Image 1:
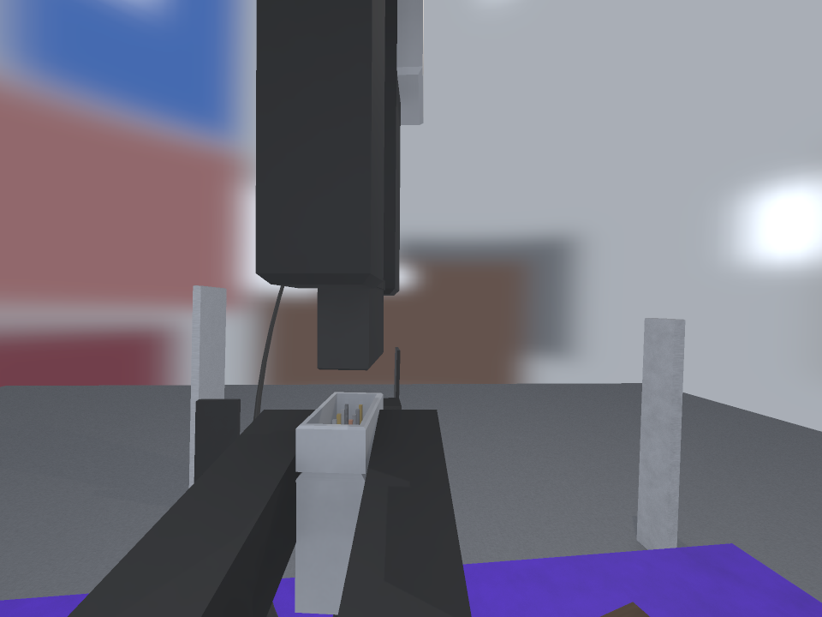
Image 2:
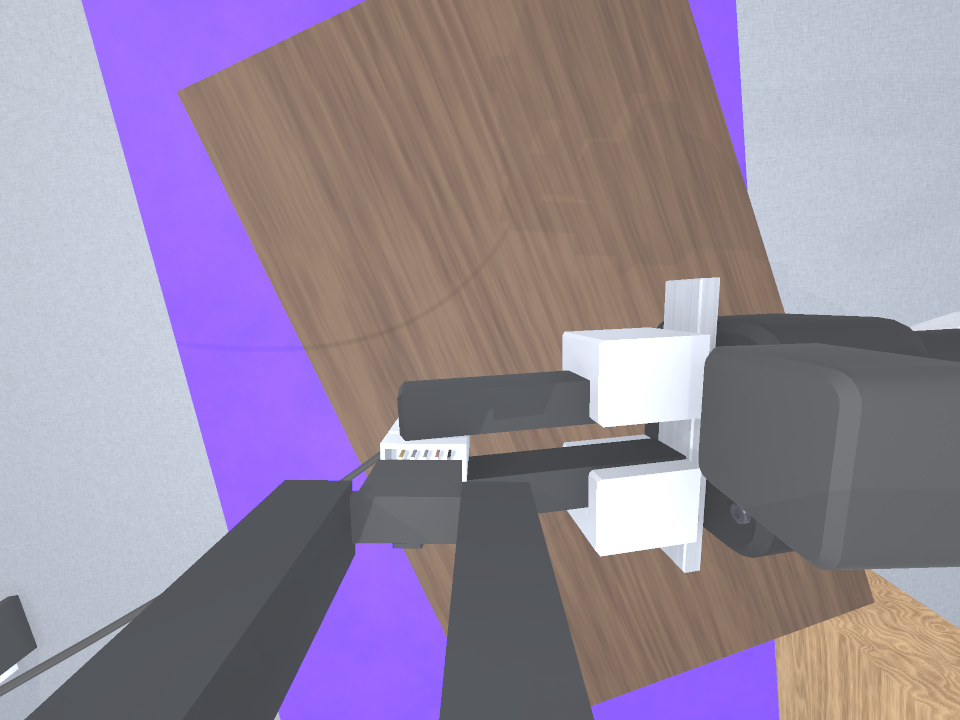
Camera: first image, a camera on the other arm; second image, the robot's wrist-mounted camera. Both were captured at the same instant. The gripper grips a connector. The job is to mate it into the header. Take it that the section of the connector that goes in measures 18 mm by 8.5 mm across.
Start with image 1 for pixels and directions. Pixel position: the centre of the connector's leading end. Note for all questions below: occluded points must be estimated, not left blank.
(355, 360)

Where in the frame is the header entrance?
(346, 406)

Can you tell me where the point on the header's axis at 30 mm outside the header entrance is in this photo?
(347, 251)

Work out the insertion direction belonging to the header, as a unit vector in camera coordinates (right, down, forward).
[-0.01, 1.00, 0.01]

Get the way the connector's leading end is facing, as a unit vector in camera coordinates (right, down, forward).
[-0.01, 1.00, 0.01]

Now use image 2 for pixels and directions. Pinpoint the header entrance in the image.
(423, 466)

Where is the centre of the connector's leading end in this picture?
(420, 477)

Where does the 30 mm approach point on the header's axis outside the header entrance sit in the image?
(395, 547)

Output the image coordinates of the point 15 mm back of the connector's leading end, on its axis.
(407, 517)

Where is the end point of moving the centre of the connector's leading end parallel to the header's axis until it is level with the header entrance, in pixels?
(426, 460)

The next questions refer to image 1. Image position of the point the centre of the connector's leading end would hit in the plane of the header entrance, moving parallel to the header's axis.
(354, 408)

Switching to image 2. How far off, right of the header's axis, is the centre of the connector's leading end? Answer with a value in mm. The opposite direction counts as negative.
0.2

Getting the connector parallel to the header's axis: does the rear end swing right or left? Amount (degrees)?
0 degrees

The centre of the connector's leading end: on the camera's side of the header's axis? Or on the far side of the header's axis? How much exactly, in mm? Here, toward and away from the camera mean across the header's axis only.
camera's side, 1.9 mm

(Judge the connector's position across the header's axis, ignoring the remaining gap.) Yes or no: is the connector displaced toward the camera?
Yes

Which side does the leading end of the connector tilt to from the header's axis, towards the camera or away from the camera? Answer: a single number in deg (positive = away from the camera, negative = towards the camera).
0
